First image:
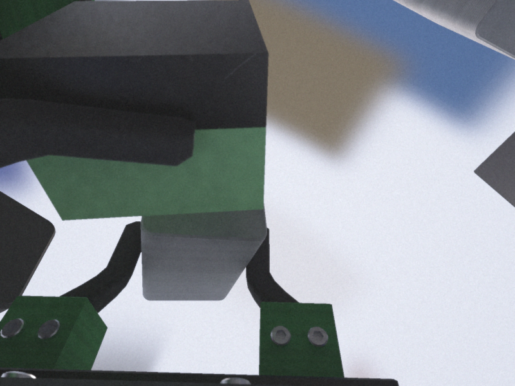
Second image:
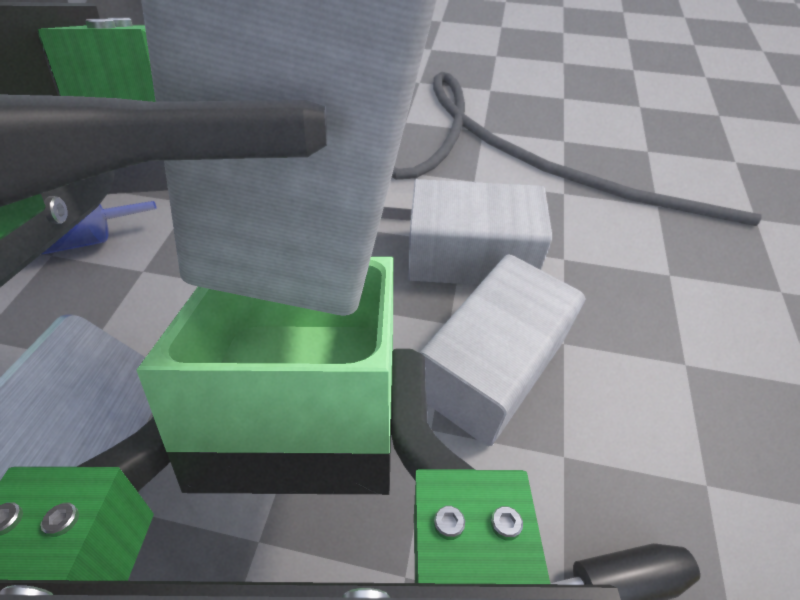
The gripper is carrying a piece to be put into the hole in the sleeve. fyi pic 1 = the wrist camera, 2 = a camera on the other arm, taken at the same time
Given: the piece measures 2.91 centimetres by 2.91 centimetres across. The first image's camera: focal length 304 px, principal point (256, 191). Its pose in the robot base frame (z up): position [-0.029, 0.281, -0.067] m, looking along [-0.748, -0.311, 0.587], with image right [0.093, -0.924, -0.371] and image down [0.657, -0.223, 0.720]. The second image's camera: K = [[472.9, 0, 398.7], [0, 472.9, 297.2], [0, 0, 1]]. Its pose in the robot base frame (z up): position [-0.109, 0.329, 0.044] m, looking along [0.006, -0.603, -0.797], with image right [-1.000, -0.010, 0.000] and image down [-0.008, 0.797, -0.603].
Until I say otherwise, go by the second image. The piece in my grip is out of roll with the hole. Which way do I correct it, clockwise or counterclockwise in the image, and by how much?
Counterclockwise, by 2°.
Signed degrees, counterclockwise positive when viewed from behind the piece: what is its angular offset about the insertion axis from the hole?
-2
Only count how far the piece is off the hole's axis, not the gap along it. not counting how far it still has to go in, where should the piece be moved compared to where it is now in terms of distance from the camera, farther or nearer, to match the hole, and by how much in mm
nearer, 6.5 mm
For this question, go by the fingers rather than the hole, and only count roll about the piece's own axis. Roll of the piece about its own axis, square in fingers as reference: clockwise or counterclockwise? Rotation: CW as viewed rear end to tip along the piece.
Clockwise
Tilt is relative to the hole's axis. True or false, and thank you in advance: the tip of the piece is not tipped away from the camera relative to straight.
False
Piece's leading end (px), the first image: (208, 185)
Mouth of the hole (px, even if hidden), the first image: (176, 159)
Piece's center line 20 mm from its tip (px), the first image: (197, 224)
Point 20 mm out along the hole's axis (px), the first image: (188, 218)
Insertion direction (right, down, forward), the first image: [0.01, -0.75, -0.66]
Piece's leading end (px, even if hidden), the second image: (287, 245)
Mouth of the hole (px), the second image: (287, 301)
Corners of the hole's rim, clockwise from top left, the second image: (225, 259), (382, 260), (374, 360), (156, 358)
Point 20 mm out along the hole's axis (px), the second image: (272, 194)
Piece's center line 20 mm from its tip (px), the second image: (295, 147)
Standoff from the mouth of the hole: 8.0 mm
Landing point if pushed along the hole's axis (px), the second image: (292, 283)
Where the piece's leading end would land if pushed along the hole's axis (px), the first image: (205, 159)
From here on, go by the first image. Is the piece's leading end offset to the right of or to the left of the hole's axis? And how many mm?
Right, 6.5 mm
